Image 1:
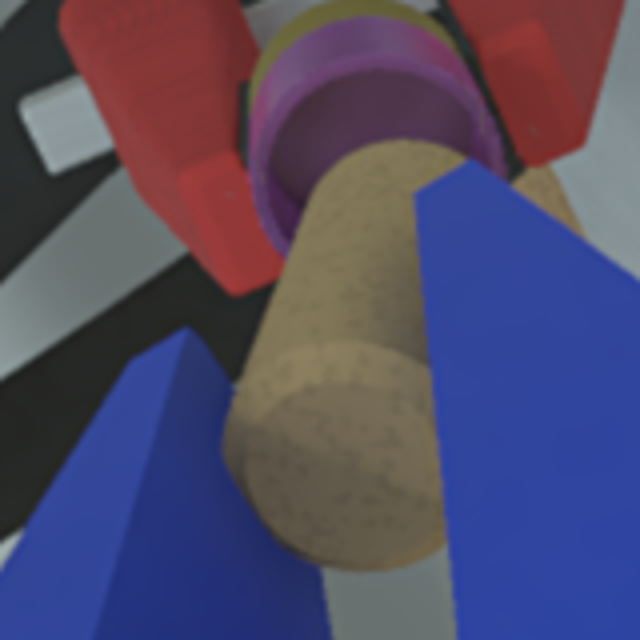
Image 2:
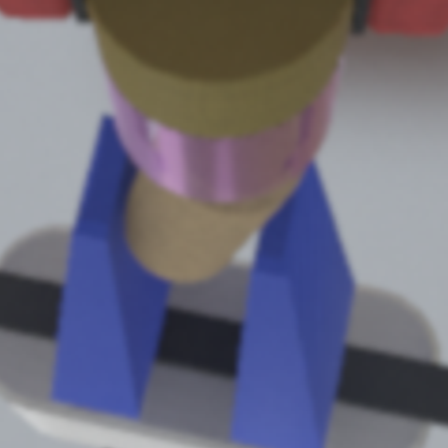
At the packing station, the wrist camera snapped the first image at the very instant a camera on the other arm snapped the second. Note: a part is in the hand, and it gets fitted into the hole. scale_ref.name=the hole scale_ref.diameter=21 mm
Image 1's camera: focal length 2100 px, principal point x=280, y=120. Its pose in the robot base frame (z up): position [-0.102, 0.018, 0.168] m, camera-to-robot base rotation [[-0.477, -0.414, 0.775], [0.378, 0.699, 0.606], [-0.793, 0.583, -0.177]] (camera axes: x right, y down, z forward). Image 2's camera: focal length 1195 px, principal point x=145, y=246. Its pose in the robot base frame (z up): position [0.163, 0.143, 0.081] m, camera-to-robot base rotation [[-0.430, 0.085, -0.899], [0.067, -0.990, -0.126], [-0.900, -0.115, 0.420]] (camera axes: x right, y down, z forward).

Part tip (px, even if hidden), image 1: x=411, y=230
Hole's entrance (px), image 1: x=378, y=179
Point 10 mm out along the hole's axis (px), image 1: x=386, y=209
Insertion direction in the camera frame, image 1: [-0.02, -0.24, 0.97]
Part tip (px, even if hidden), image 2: x=238, y=137
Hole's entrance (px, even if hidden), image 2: x=223, y=100
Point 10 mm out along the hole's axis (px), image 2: x=224, y=136
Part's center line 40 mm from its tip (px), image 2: x=182, y=224
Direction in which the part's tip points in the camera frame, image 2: [0.14, -0.24, -0.96]
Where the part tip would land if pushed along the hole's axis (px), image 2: x=237, y=88
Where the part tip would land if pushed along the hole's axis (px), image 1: x=399, y=187
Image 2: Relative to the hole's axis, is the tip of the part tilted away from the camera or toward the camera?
Toward
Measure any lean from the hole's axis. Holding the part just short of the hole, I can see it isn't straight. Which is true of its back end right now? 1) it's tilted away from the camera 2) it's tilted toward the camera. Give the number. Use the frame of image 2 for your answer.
1
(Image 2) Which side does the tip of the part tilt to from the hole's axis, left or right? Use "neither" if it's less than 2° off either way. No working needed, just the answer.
Right
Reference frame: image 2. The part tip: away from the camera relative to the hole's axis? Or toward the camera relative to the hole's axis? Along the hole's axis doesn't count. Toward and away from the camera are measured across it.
Away
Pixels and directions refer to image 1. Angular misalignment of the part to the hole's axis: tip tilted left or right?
Right
